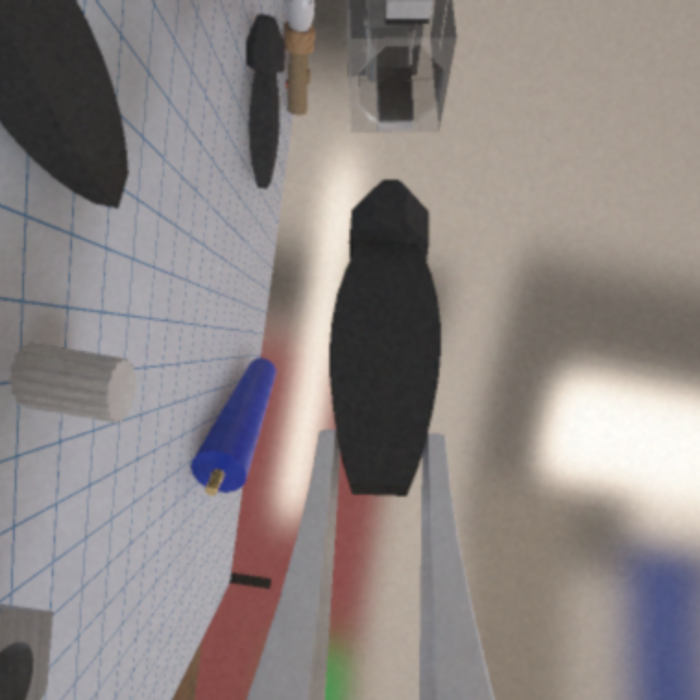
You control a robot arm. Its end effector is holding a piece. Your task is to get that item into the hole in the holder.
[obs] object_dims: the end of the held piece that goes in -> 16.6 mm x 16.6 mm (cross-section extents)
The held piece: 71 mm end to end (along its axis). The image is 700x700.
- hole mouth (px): (399, 89)
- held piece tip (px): (390, 194)
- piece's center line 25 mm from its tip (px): (387, 280)
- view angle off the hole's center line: 39°
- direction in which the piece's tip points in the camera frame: [0.05, -0.92, 0.40]
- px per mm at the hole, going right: 4.2
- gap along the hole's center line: 30 mm
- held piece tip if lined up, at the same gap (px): (406, 193)
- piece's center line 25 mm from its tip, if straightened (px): (396, 291)
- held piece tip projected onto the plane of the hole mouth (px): (384, 91)
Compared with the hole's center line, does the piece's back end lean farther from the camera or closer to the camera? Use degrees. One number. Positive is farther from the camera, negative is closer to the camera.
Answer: -9
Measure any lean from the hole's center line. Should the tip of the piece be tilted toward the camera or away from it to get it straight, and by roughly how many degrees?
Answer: Toward the camera, 9°
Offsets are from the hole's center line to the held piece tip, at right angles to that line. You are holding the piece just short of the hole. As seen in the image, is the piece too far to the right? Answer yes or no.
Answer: No
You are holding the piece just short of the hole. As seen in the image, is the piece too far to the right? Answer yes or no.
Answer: No
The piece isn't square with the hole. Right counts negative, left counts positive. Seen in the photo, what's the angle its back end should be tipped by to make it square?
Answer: -4°
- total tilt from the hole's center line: 10°
